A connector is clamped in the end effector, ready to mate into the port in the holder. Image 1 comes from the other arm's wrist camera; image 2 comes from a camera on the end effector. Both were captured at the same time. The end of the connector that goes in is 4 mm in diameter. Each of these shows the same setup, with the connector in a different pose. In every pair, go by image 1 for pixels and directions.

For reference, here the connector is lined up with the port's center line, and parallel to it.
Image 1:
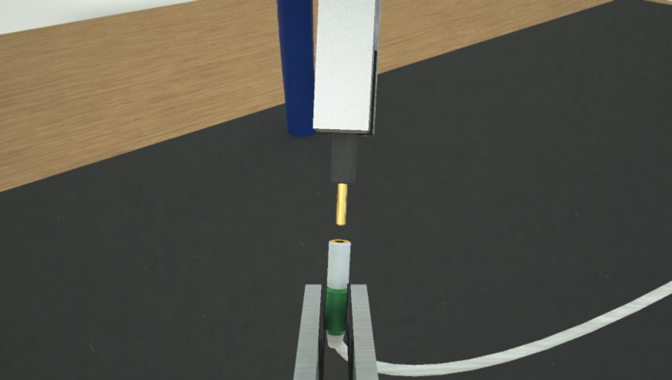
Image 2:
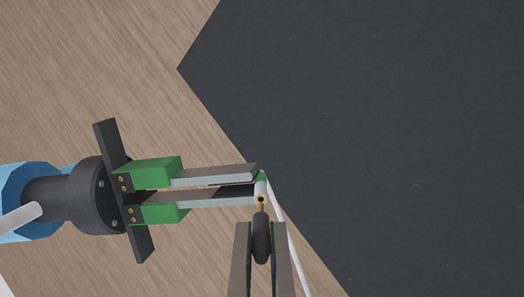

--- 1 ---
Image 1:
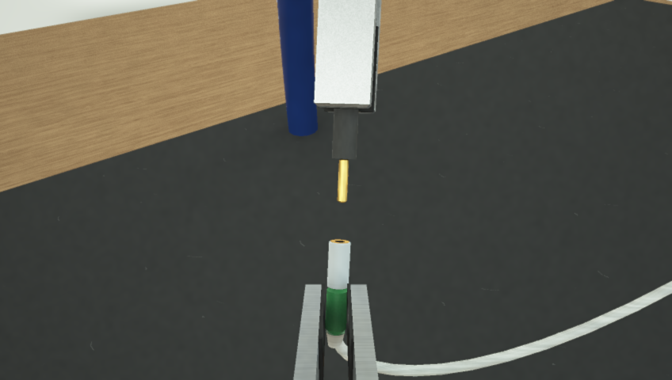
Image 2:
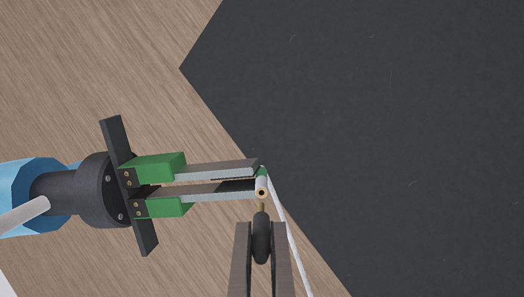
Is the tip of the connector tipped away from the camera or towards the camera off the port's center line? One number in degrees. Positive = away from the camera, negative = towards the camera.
0

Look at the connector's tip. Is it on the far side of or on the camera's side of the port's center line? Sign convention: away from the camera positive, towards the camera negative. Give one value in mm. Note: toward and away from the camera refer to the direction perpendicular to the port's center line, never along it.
0.0

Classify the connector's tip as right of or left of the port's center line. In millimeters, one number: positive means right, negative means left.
0.1
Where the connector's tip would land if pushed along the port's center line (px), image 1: (340, 241)

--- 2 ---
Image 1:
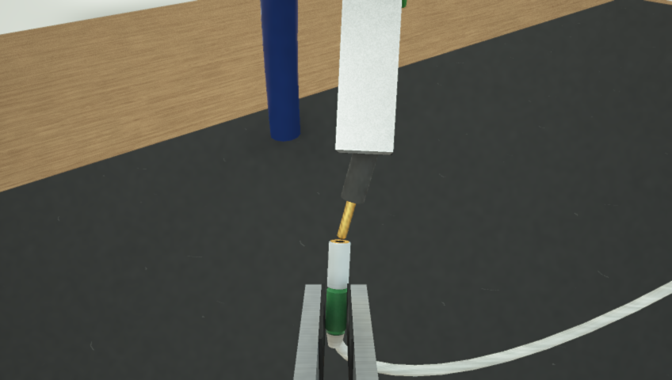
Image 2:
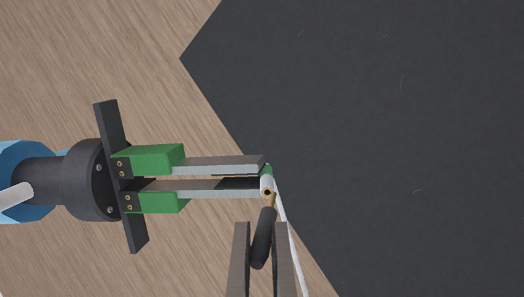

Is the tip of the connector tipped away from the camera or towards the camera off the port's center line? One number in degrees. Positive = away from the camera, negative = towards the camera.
12

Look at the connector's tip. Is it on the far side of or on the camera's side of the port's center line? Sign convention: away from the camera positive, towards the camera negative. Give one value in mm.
4.0

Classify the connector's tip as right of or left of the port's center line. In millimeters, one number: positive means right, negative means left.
0.5
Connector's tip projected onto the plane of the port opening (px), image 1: (341, 239)

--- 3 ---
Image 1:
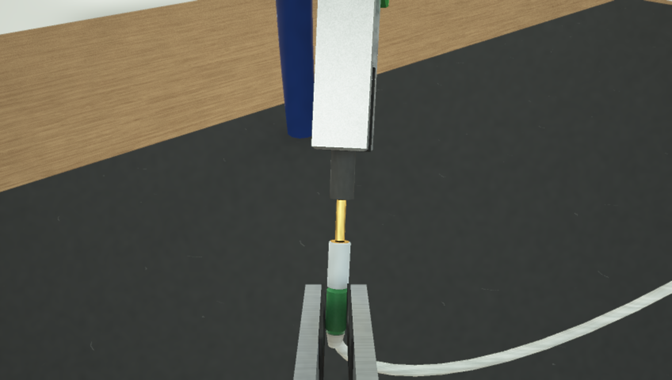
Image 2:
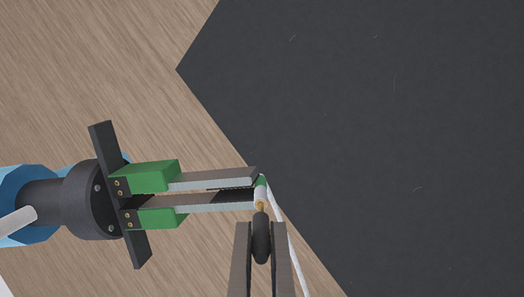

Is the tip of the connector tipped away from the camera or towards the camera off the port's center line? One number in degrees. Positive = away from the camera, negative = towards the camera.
0

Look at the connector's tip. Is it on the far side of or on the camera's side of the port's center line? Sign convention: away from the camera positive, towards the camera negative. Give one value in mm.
0.0

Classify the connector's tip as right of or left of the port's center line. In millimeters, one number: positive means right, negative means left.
-0.1
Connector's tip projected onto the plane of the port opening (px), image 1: (339, 241)

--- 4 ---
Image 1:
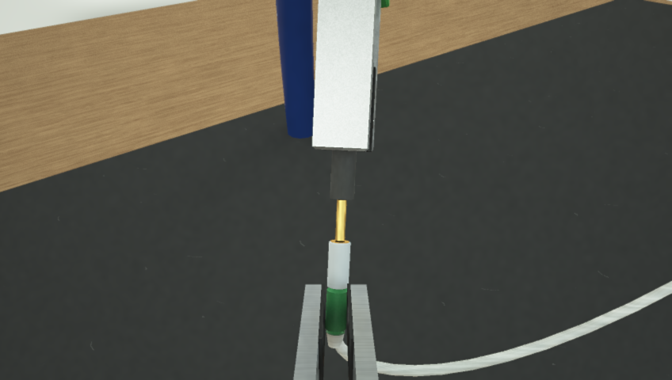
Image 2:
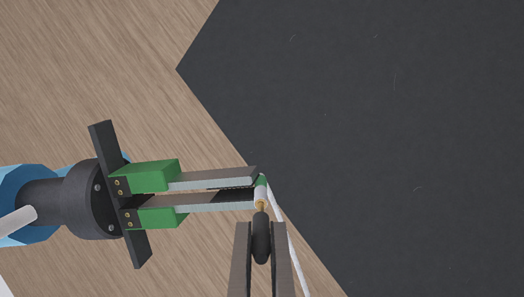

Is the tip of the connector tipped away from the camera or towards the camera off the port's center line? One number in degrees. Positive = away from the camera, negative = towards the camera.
0

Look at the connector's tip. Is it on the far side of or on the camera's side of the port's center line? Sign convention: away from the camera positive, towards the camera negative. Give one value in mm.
0.0

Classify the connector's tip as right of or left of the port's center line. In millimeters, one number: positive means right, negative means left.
0.0
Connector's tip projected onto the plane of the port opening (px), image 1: (339, 241)

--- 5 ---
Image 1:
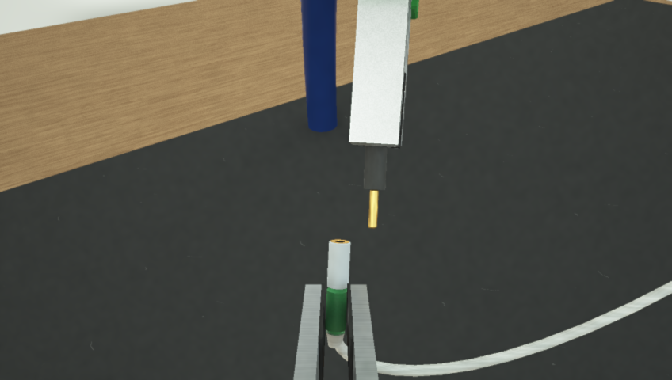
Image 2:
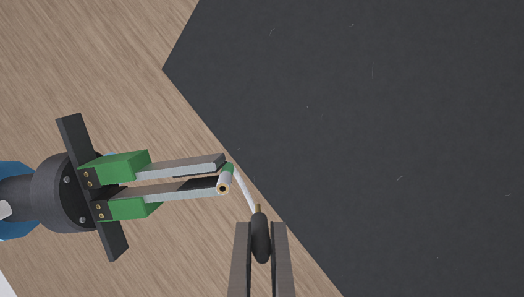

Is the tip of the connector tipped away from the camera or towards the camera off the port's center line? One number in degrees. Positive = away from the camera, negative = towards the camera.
-3

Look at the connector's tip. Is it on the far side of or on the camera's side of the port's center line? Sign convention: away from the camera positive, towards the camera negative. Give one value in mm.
20.6

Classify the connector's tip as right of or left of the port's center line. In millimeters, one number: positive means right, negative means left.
14.0
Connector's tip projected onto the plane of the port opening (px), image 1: (372, 234)
